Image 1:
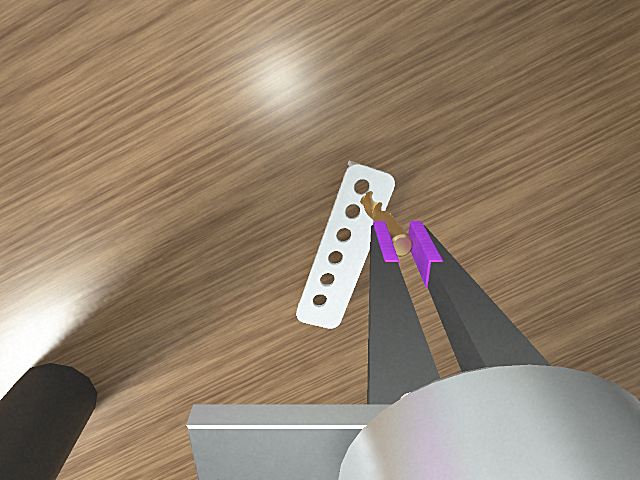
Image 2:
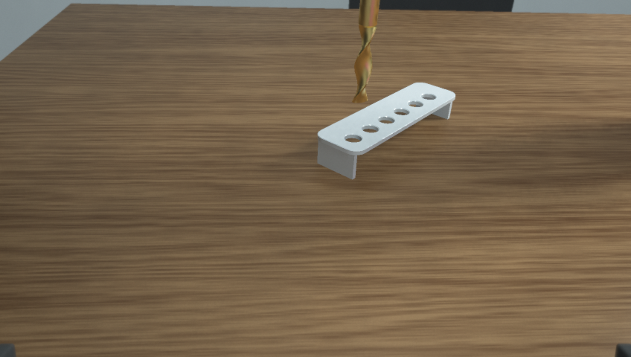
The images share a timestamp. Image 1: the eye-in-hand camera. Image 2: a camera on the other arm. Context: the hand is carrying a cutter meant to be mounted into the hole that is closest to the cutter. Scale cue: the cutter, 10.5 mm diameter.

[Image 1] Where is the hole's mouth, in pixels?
(362, 187)

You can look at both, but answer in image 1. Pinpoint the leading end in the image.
(366, 197)

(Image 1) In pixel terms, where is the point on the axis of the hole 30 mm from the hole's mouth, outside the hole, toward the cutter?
(371, 199)

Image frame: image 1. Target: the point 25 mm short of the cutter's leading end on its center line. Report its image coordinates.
(374, 208)

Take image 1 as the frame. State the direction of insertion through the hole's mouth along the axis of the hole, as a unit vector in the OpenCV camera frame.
[-0.09, -0.37, 0.93]

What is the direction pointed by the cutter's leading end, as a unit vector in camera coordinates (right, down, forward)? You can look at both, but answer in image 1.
[-0.08, -0.35, 0.93]

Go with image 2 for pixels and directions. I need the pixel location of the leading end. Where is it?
(359, 101)

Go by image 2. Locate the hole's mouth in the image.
(353, 137)

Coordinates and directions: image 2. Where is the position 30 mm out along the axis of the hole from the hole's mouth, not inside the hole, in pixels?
(356, 93)

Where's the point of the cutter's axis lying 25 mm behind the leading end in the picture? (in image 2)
(363, 61)

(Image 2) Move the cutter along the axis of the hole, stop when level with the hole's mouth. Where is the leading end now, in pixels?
(356, 138)

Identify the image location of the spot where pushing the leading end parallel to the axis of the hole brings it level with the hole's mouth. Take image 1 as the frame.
(359, 187)
